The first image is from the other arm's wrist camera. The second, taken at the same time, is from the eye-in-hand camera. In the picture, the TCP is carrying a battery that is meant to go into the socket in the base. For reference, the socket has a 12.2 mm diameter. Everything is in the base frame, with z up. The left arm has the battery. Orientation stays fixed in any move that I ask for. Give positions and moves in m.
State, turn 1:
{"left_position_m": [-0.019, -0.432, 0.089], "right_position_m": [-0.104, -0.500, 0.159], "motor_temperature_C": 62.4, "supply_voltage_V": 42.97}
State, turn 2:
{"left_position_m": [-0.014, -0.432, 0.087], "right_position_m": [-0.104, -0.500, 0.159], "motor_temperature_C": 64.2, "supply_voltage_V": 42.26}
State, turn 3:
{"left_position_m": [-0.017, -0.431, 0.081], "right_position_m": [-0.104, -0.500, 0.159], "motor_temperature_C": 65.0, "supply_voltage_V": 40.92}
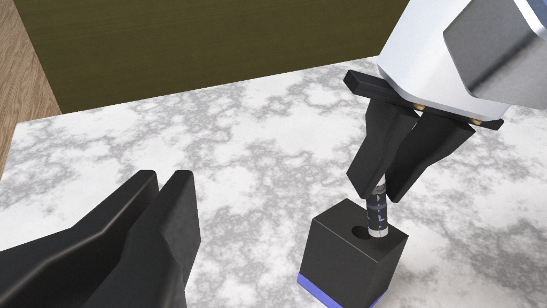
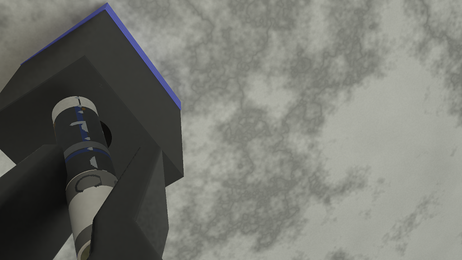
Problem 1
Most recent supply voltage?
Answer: 40.92 V
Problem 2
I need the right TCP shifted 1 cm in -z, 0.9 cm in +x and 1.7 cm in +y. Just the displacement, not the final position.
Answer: [0.009, 0.017, -0.010]
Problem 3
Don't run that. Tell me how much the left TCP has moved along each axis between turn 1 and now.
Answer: [0.002, 0.001, -0.008]
